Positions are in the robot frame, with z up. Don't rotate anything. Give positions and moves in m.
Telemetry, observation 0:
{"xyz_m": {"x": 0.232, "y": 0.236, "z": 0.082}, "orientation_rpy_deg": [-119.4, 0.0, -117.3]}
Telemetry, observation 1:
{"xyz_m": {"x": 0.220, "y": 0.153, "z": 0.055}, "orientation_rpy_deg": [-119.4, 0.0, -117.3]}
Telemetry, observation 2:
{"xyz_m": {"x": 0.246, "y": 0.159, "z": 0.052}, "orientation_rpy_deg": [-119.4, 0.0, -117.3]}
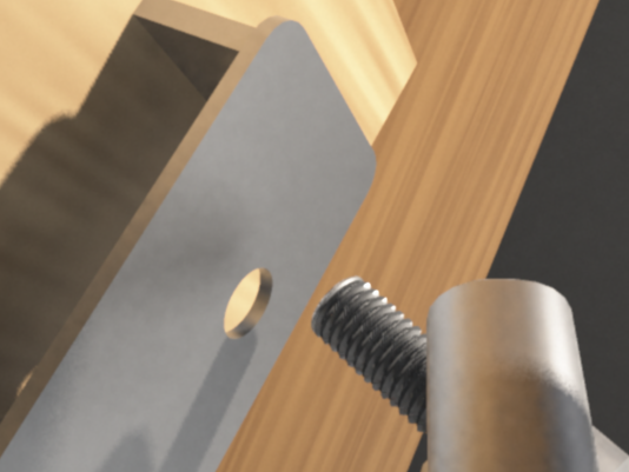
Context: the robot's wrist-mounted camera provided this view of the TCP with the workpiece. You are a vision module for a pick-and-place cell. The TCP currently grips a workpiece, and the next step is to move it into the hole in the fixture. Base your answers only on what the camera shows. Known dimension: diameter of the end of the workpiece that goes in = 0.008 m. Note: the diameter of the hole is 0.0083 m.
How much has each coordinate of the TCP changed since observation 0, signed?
{"x": 0.014, "y": -0.077, "z": -0.030}

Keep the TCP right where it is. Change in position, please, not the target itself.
{"x": 0.000, "y": 0.000, "z": 0.000}

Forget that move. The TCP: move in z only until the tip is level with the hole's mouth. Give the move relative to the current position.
{"x": 0.000, "y": 0.000, "z": -0.008}
